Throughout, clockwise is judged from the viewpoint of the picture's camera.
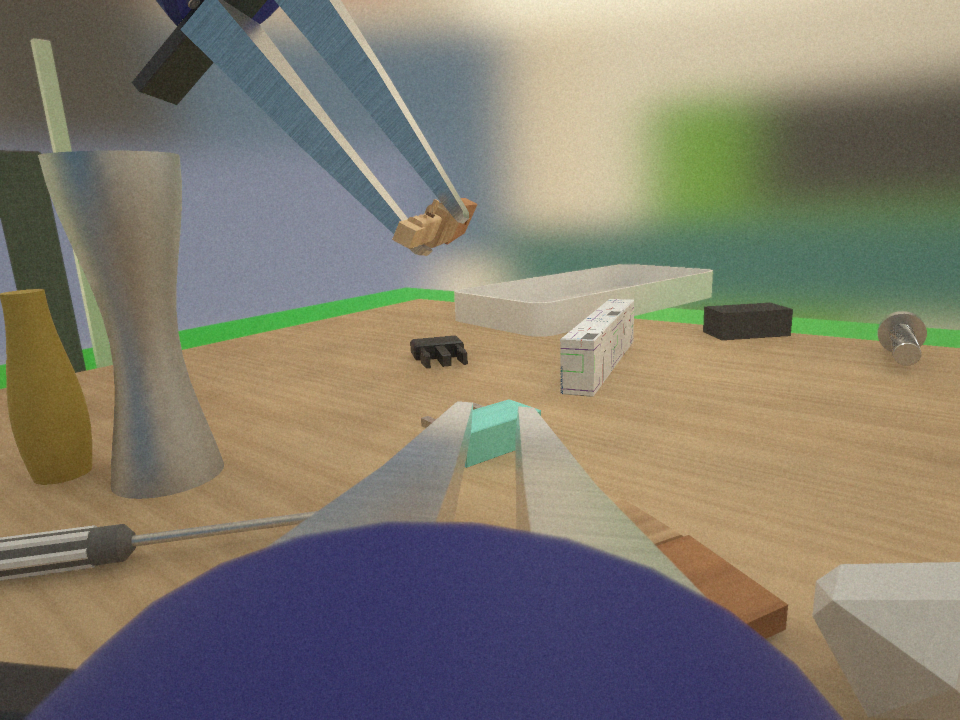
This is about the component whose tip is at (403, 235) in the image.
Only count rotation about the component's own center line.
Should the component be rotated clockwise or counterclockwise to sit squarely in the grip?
Clockwise
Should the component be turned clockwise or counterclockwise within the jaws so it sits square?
Clockwise
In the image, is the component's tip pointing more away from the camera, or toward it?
Toward
